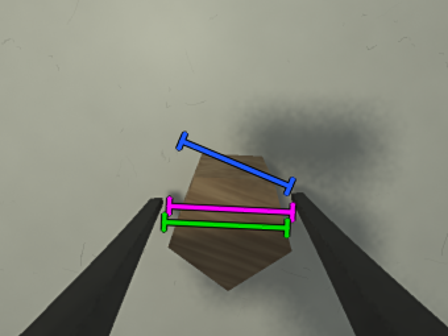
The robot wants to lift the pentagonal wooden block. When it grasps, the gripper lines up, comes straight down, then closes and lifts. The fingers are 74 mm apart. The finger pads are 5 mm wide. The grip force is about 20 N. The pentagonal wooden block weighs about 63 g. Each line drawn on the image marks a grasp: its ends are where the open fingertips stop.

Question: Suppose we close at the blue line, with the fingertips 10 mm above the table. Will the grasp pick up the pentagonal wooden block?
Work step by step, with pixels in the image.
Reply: Open fingertips: (181, 141) and (289, 186)
Way in: clear.
The fingers overlap it by 28 mm from their tips.
They meet a corner or a slope.
That's too steep for friction to hold.
Answer: No
